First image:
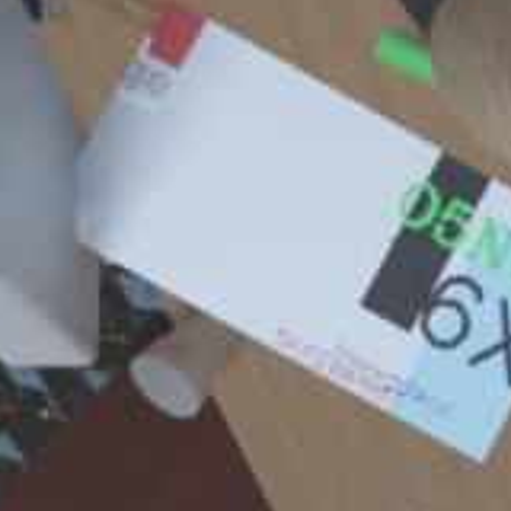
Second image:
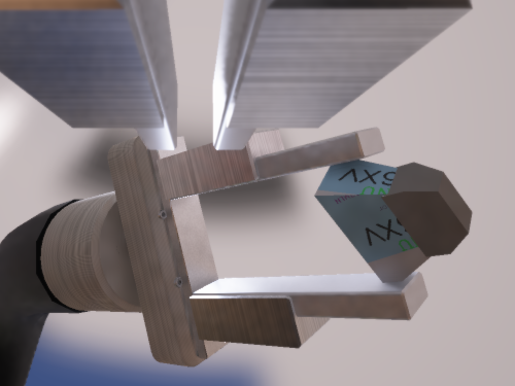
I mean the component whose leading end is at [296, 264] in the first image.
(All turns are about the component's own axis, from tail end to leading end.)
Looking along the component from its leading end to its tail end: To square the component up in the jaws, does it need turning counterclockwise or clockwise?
clockwise
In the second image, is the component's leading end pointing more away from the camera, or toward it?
toward
